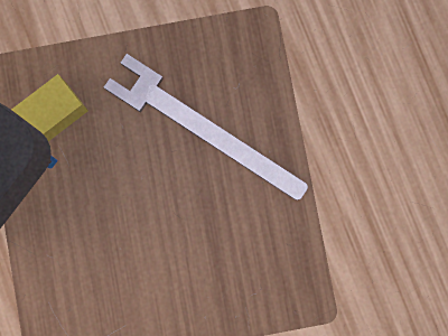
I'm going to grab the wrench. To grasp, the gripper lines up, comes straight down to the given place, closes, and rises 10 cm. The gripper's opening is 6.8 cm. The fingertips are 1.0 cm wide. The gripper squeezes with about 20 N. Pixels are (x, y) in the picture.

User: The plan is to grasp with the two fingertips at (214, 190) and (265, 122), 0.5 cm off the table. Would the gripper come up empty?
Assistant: No.
